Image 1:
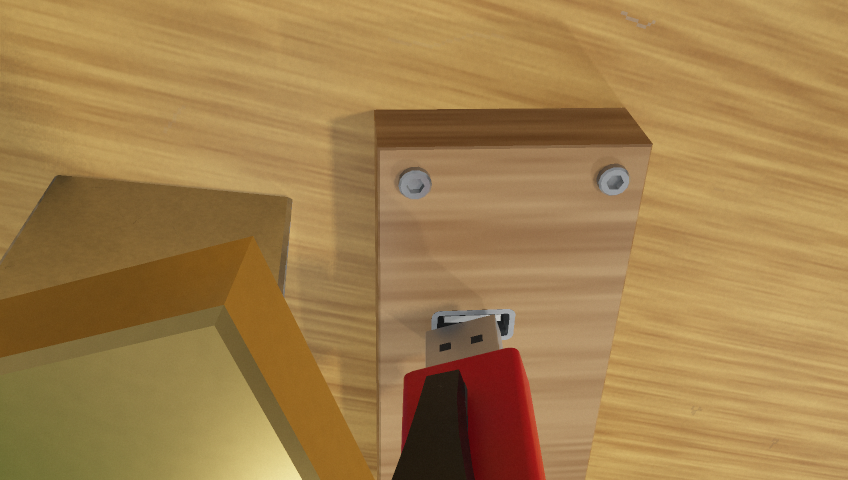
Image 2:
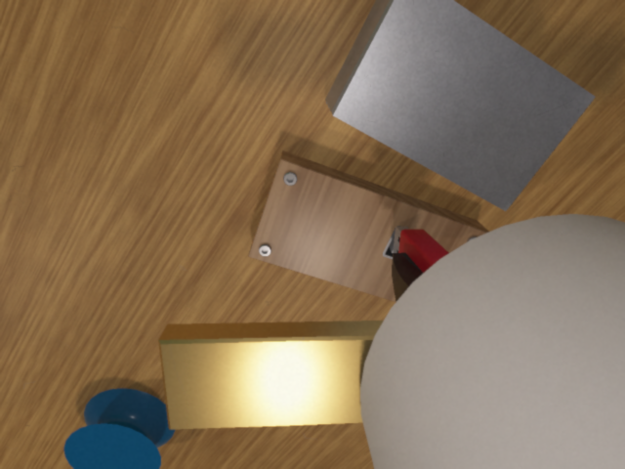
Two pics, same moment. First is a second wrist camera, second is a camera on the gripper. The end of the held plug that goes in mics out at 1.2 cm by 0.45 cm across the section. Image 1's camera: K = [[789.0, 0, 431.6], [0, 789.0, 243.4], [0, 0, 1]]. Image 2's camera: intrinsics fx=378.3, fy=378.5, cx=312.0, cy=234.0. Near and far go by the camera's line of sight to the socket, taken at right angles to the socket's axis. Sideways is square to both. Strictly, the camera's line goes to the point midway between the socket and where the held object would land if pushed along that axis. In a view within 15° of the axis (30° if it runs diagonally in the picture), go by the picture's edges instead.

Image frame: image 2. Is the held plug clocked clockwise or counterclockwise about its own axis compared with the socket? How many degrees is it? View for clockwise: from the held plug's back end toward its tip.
Counterclockwise, 19°
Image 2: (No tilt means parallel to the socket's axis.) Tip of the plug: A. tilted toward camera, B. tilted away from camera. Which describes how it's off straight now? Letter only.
B
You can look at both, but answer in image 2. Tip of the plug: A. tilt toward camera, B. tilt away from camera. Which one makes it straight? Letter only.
A
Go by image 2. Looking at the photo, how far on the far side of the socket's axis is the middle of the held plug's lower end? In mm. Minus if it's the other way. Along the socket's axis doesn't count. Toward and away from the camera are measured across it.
-1.3
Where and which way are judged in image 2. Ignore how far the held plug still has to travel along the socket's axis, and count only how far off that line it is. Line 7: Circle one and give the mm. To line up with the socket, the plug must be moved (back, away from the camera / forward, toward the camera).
Back, away from the camera, 1.3 mm
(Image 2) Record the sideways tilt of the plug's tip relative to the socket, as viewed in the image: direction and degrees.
Left, 5°
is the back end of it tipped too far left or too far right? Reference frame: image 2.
right
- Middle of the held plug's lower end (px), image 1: (463,332)
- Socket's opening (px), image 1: (473,325)
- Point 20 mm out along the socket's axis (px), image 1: (491,410)
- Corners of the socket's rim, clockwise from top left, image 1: (437,315), (509,313), (507,335), (436,338)
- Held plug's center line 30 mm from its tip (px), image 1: (472,466)
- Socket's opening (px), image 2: (396,243)
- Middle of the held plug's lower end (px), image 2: (399,240)
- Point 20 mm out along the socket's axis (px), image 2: (409,268)
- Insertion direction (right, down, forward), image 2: [-0.02, -0.41, 0.91]
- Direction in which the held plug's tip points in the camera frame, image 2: [-0.09, -0.35, 0.93]
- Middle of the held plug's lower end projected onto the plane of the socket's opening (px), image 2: (398,238)
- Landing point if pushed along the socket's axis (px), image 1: (462,326)
